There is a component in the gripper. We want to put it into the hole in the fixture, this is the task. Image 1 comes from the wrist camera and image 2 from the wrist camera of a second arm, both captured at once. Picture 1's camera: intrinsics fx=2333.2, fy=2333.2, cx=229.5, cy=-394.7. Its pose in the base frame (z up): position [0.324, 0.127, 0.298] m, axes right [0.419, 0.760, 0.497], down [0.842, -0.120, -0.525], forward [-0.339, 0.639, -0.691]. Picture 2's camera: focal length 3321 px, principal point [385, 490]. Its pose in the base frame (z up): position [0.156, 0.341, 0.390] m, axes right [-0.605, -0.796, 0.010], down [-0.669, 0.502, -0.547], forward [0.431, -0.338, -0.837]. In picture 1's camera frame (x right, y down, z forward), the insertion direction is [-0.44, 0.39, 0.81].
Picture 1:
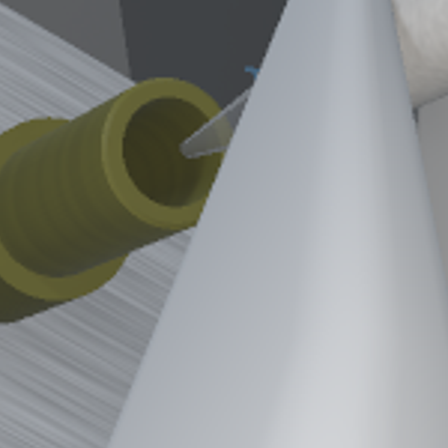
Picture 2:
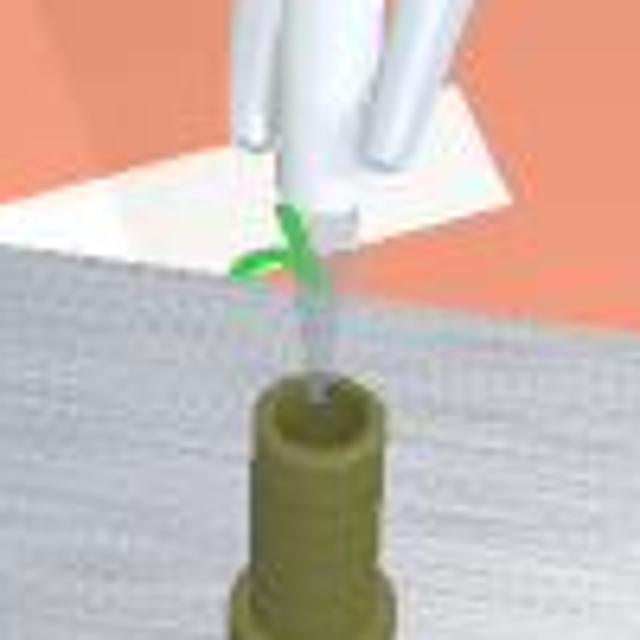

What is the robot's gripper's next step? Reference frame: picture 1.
It's lined up and straight, so slide it straight in.
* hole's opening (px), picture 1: [172, 151]
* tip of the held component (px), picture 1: [187, 149]
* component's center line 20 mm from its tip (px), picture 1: [301, 95]
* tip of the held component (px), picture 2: [315, 397]
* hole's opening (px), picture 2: [319, 416]
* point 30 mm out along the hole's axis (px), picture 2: [329, 164]
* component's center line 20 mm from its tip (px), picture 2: [322, 232]
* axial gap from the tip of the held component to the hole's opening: 2.2 mm
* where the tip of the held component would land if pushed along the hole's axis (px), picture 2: [315, 414]
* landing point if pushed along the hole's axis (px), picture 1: [176, 154]

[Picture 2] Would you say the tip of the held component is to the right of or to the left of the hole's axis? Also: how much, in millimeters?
0.4 mm left
